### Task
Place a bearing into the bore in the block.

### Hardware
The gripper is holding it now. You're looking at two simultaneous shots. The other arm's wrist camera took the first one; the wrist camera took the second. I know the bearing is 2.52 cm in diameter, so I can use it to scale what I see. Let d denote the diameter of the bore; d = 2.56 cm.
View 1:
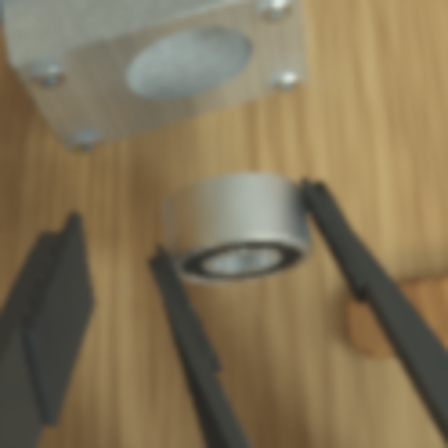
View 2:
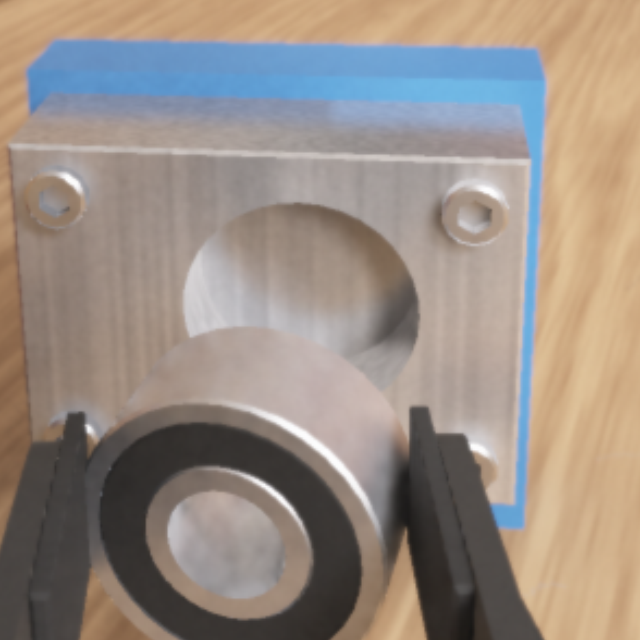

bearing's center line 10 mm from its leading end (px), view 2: (232, 532)
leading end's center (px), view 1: (234, 201)
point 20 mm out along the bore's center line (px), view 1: (218, 154)
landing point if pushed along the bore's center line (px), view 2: (301, 293)
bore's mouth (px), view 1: (190, 65)
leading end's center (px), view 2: (268, 460)
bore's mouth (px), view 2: (300, 312)
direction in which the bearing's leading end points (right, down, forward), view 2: [0.31, -0.28, 0.91]
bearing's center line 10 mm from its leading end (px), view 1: (240, 253)
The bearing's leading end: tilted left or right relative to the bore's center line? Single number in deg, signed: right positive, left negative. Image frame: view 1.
10
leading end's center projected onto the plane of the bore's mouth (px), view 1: (189, 59)
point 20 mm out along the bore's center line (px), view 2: (280, 414)
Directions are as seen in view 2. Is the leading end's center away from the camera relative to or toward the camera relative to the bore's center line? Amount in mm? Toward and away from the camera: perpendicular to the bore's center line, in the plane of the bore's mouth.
2.2 mm toward
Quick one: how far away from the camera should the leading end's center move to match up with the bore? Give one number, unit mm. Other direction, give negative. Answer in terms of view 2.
2.2
